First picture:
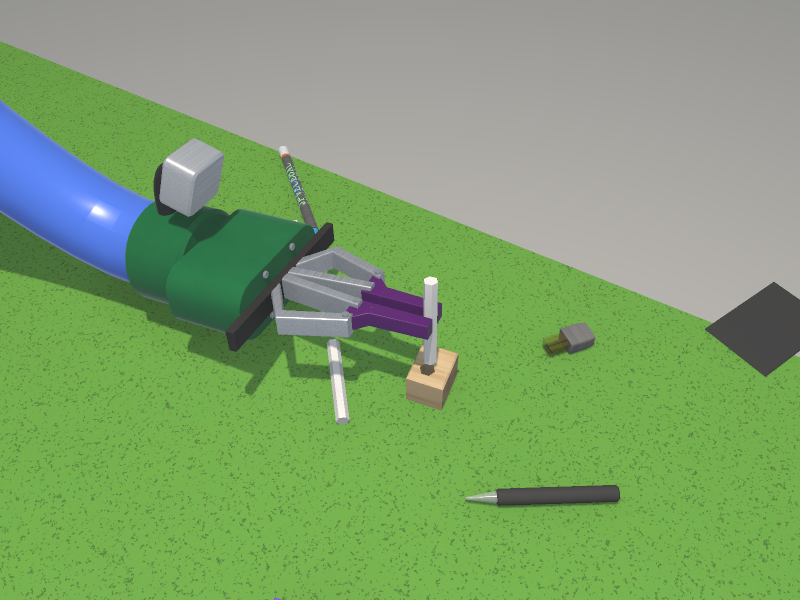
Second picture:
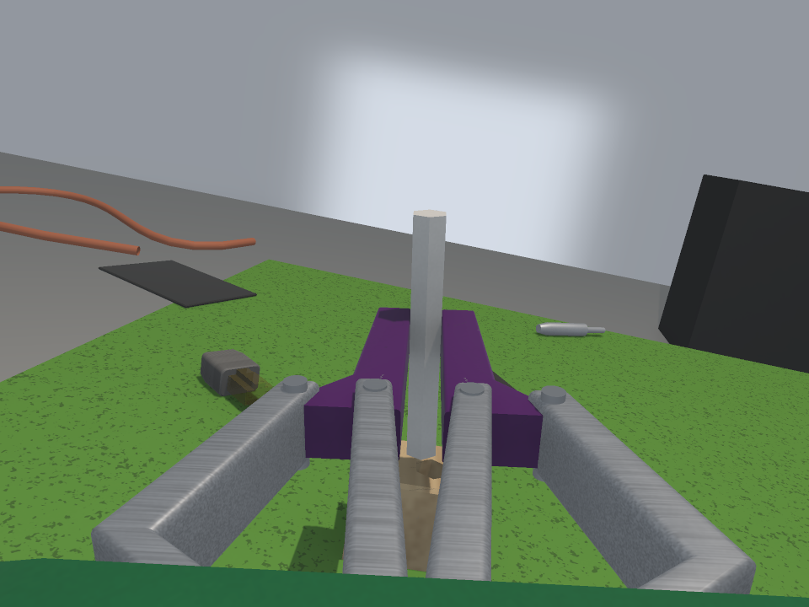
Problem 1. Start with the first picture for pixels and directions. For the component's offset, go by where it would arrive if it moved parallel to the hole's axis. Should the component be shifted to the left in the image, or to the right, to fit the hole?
It should be shifted to the left.
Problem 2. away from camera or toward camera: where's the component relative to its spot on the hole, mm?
away from camera, 4 mm
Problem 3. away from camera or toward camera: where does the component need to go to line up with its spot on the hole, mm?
toward camera, 4 mm
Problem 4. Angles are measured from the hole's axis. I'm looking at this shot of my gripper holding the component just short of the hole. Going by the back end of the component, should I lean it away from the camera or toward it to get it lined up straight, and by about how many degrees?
Toward the camera, 9°
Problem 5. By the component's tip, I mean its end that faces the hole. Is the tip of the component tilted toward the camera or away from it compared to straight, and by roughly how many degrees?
Toward the camera, 9°
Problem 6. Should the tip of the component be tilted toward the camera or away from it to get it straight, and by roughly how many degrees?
Away from the camera, 9°
